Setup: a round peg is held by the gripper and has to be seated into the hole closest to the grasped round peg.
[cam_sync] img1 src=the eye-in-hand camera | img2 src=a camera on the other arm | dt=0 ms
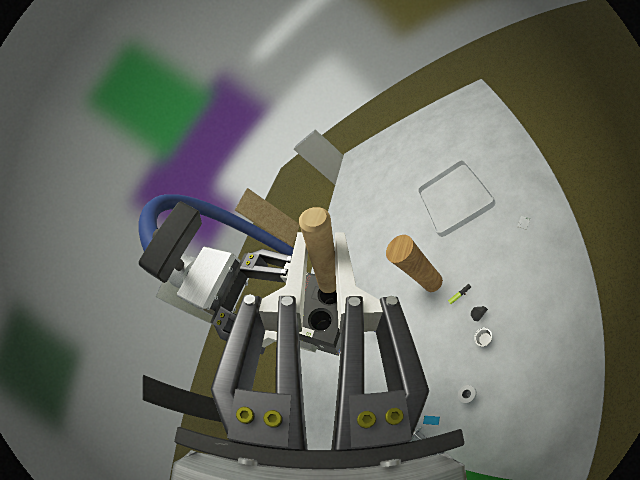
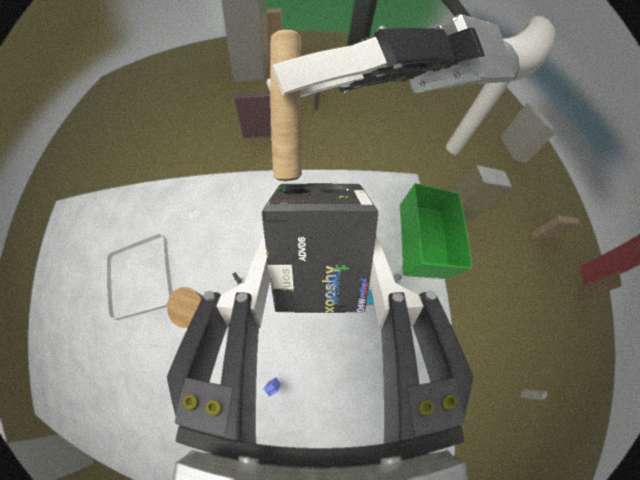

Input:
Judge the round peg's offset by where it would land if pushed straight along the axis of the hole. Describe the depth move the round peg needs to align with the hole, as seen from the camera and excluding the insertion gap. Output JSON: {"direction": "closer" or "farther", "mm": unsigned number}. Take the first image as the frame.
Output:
{"direction": "closer", "mm": 5.1}
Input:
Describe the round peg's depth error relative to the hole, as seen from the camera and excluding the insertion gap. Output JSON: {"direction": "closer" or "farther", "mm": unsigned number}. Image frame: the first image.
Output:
{"direction": "farther", "mm": 5.1}
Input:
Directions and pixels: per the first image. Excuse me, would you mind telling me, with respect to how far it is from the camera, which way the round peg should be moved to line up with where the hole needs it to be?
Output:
Nearer the camera
